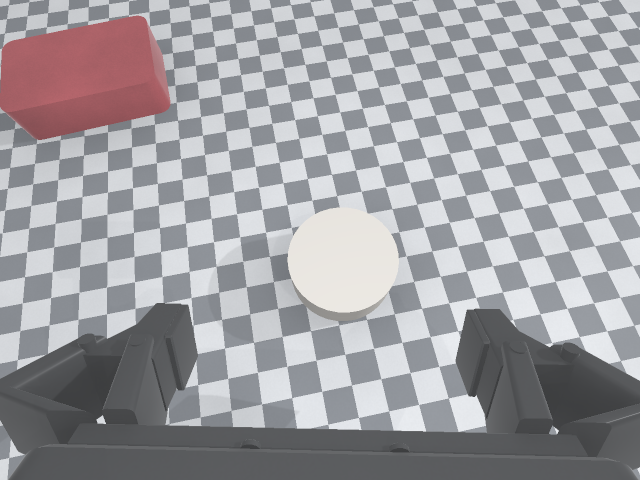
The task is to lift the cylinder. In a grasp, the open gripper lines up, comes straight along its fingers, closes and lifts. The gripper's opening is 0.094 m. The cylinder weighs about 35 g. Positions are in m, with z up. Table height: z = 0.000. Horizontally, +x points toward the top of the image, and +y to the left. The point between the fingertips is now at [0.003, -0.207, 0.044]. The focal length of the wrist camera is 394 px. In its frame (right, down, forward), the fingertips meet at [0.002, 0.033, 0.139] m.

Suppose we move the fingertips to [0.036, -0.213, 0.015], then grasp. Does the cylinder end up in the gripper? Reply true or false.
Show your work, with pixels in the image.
Open fingertips: [235, 265] and [442, 268]
Their height above the table: 0.015 m
Way in: clear.
The fingers overlap it by 0.020 m from their tips.
Width at the pads: 0.048 m
Once gripped, the pads press on it head-on.
Weight: about 35 g
Center of mass: [342, 264]
The pads can hold that.
Answer: true
